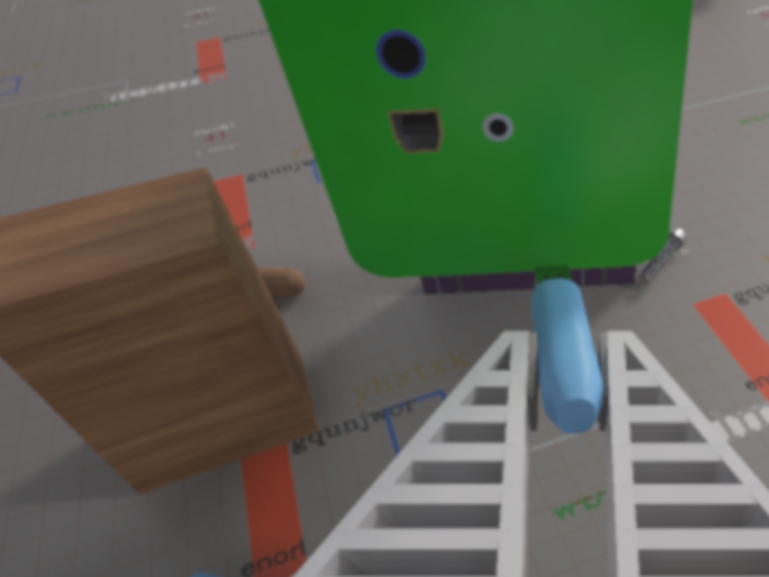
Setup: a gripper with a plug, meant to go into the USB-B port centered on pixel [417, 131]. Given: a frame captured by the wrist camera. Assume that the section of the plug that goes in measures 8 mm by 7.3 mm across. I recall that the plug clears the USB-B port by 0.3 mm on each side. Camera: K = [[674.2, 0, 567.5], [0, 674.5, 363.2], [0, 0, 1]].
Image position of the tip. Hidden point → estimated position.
[551, 279]

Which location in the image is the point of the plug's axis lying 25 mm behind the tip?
[561, 334]

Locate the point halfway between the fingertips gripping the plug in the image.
[568, 351]

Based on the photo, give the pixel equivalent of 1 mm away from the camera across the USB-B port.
4.6

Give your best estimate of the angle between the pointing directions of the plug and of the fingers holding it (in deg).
25

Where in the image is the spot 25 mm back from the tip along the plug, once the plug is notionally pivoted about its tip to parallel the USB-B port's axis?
[555, 356]

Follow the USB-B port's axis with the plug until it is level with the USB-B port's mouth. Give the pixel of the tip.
[551, 275]

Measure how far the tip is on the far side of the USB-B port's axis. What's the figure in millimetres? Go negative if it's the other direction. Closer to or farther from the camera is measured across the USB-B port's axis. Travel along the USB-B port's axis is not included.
+35.3

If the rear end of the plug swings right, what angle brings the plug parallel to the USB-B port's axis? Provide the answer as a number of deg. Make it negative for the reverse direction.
-2

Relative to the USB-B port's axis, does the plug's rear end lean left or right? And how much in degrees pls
2 degrees right

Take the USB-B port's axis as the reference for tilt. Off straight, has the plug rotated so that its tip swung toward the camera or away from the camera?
Away from the camera

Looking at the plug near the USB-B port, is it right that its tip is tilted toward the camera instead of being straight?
No

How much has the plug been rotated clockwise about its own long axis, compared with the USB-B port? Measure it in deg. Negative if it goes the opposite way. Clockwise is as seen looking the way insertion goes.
+2

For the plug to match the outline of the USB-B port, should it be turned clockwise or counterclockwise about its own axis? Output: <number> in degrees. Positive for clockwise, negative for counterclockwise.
-2

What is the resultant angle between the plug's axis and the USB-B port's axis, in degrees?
15
